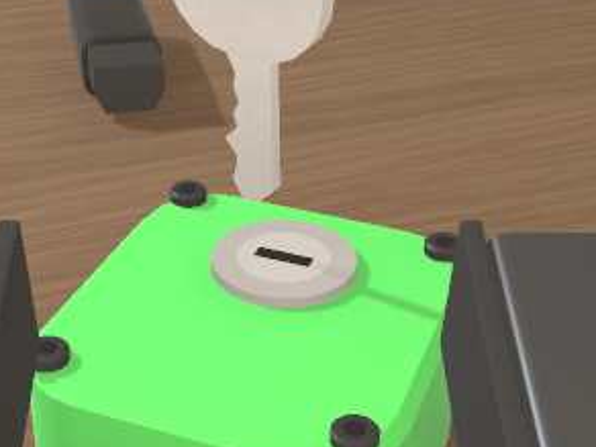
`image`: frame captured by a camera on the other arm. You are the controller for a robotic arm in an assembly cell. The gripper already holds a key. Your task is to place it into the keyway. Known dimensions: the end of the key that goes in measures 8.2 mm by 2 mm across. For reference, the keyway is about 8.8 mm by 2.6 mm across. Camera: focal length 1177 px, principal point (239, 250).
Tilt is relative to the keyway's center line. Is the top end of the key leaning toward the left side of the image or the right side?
Left side
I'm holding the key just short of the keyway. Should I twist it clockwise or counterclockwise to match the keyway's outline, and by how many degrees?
Counterclockwise, 12.3 degrees.
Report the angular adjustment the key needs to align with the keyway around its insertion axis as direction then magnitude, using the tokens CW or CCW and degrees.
CCW 12.3
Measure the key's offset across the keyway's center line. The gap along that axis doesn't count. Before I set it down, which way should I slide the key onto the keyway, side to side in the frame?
Right
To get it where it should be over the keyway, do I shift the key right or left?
right
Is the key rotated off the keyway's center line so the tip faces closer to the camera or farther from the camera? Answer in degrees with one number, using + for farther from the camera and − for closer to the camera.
5.4
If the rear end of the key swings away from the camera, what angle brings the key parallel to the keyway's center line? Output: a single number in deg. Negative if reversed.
5.4
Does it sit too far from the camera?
Yes.
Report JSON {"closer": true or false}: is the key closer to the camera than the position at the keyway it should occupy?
{"closer": false}
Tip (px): (253, 197)
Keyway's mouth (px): (283, 256)
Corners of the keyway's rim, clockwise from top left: (259, 246), (314, 258), (308, 267), (253, 255)
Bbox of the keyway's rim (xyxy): [253, 246, 314, 267]
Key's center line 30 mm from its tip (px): (247, 11)
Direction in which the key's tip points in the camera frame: [0.03, 0.79, 0.61]
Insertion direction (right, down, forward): [-0.01, 0.84, 0.53]
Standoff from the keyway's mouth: 8.8 mm
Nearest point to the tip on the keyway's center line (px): (285, 206)
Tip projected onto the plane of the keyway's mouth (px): (252, 247)
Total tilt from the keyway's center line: 5.9°
